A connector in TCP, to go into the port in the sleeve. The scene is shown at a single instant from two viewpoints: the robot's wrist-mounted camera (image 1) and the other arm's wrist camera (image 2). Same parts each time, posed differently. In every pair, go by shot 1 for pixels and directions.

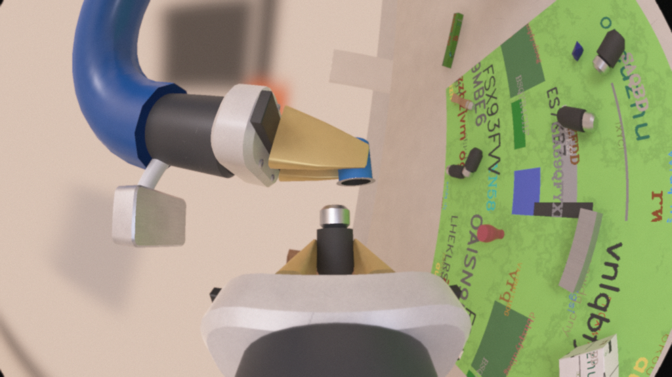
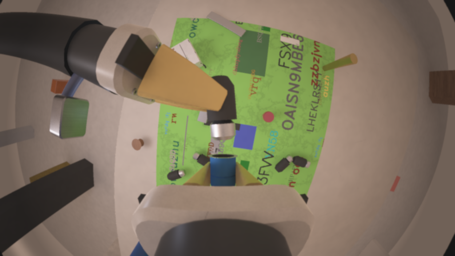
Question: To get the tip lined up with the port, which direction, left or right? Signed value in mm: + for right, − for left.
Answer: 14

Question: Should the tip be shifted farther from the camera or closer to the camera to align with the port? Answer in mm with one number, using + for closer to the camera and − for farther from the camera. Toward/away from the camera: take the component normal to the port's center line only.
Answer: -1

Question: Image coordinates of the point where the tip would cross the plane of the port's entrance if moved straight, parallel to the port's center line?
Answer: (333, 183)

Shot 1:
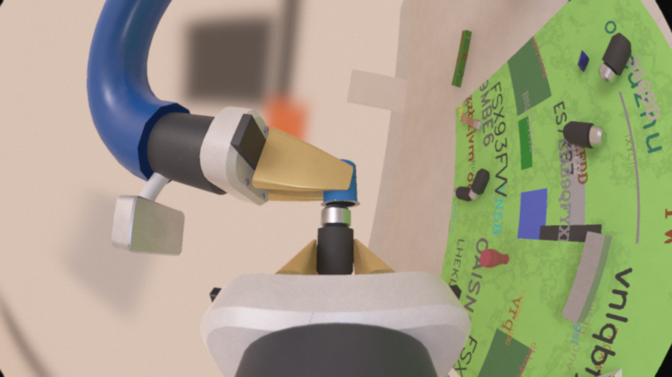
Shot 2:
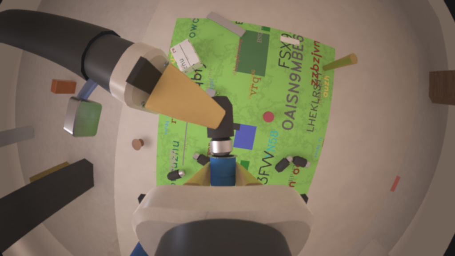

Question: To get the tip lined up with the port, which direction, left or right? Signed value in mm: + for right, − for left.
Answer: 3

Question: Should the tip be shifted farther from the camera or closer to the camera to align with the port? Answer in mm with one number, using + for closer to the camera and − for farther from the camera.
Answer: -1

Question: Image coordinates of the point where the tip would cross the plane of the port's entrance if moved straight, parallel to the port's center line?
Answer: (336, 204)

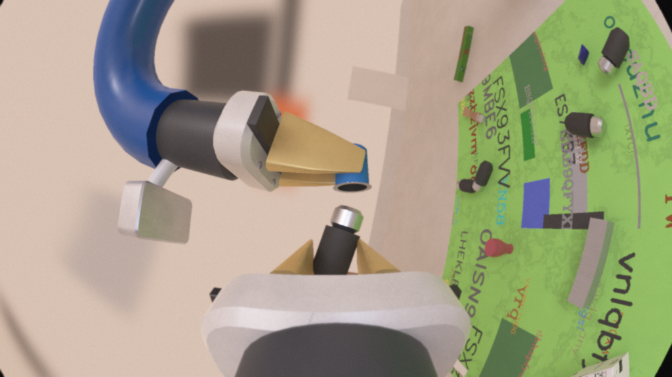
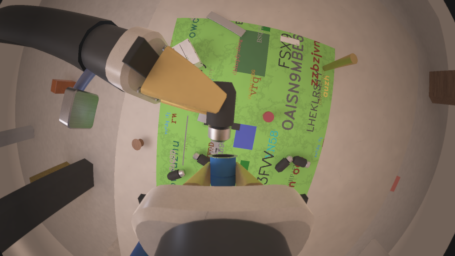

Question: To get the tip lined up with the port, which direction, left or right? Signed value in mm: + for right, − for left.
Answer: 2

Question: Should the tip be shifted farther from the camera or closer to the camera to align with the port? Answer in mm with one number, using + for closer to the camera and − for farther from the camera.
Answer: -3

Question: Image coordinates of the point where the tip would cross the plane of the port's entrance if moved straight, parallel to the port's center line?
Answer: (349, 186)
